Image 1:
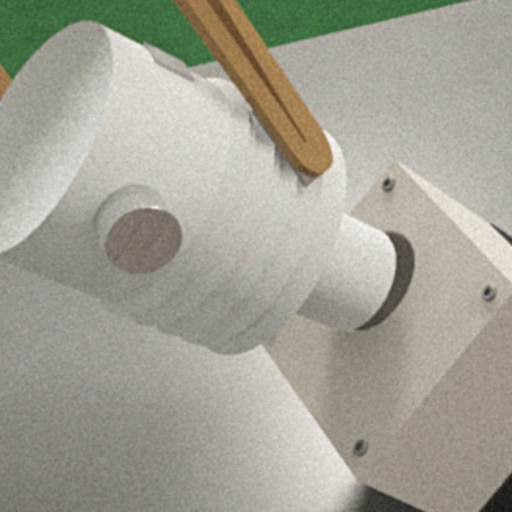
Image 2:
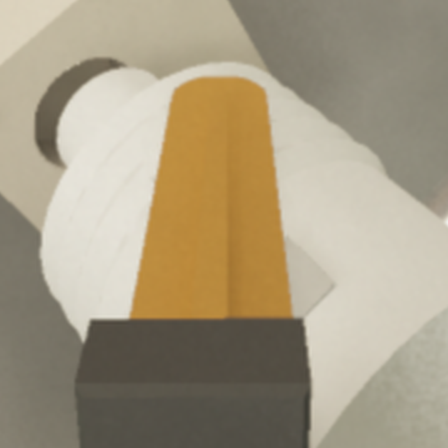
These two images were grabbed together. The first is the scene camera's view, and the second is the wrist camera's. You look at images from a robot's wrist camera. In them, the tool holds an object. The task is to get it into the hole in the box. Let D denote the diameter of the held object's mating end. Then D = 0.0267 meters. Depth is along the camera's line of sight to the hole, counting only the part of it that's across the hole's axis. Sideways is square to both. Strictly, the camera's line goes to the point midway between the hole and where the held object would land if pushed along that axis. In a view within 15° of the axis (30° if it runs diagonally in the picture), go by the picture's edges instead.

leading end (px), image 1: [361, 281]
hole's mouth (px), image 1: [372, 280]
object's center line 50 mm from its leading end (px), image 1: [191, 205]
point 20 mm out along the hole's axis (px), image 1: [316, 247]
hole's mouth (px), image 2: [92, 115]
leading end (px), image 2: [111, 119]
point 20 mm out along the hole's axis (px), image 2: [136, 154]
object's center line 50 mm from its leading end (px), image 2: [246, 264]
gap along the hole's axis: 4 mm
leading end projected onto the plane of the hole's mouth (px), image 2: [102, 111]
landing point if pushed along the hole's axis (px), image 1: [372, 288]

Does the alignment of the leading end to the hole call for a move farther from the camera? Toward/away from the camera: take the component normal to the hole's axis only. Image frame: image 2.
no

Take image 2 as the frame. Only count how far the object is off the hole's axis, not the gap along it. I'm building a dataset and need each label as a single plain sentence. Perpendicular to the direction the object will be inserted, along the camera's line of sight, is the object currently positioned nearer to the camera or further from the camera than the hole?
It is positioned further from the camera.

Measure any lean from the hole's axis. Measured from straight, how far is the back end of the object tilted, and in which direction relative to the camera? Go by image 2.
6°, away from the camera

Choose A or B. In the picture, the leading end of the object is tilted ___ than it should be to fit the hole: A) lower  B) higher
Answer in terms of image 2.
B

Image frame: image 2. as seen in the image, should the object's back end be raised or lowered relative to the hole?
it should be raised.

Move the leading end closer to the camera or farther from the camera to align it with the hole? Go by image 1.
farther

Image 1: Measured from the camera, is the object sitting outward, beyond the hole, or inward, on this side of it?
Inward
